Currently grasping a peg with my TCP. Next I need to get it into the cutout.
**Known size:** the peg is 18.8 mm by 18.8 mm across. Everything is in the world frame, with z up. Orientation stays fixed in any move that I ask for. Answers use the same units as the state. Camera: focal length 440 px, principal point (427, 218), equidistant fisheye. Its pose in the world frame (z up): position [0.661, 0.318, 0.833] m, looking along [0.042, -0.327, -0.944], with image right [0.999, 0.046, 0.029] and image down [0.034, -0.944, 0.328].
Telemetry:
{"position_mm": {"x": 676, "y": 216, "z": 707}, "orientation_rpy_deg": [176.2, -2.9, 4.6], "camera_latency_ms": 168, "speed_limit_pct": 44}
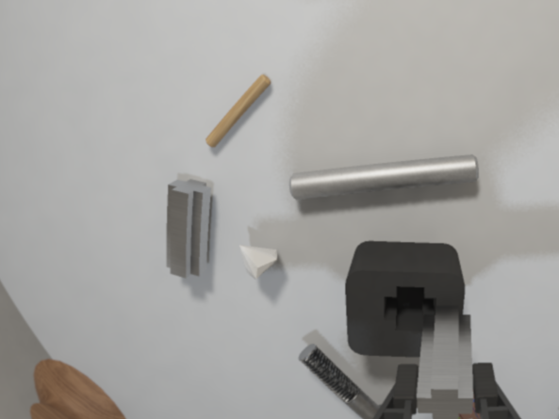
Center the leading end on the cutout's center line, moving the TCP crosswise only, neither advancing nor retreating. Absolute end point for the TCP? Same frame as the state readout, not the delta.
{"x": 660, "y": 220, "z": 707}
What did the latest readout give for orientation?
[176.2, -2.9, 4.6]
